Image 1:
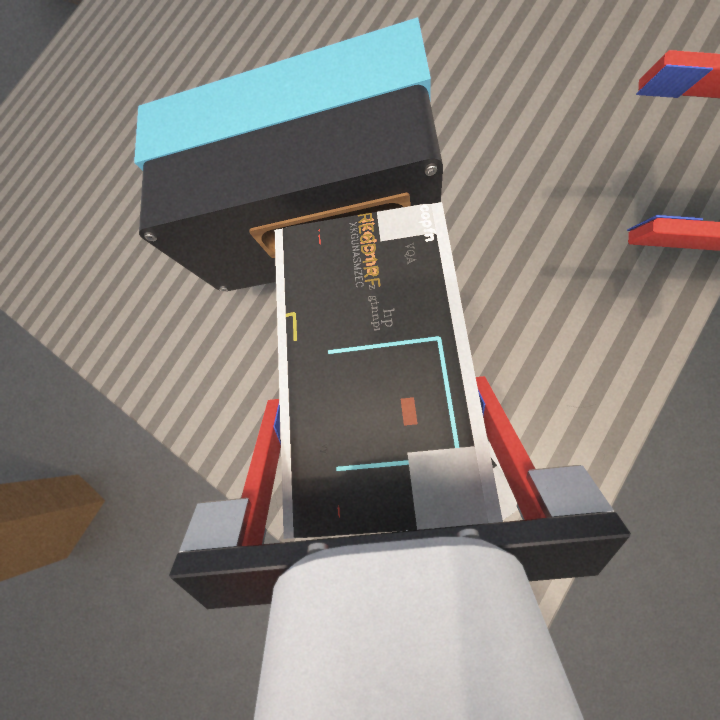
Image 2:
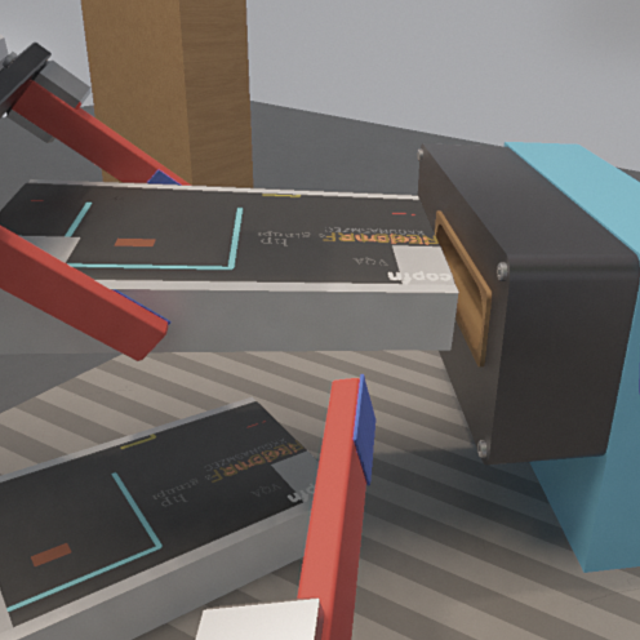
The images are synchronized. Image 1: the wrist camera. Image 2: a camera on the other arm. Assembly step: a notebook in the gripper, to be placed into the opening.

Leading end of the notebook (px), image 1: [357, 230]
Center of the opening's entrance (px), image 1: [332, 230]
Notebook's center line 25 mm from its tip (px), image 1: [362, 276]
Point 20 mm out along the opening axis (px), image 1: [336, 263]
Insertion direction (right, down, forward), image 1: [-0.11, -0.97, 0.24]
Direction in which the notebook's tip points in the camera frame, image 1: [-0.09, -0.96, 0.26]
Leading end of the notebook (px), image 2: [431, 263]
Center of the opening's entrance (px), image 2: [455, 280]
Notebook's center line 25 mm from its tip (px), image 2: [357, 261]
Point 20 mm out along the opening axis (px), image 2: [401, 281]
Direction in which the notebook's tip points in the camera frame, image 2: [0.97, 0.01, 0.25]
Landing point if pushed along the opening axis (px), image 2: [467, 263]
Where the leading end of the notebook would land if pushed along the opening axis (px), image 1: [355, 208]

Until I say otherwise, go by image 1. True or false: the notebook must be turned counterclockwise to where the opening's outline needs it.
True

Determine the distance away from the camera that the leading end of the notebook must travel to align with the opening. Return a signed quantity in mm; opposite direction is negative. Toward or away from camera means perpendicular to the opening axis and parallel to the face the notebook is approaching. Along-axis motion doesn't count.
15.2

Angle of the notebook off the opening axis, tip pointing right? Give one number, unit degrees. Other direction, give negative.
1

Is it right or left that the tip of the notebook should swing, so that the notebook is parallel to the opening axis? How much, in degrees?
1° left

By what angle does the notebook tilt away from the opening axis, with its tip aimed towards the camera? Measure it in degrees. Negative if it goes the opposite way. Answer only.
-1

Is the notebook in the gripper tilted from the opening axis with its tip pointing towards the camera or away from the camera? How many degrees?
1° away

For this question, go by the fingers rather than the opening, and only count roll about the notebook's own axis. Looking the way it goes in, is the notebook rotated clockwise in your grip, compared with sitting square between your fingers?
No

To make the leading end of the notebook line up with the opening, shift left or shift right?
Left
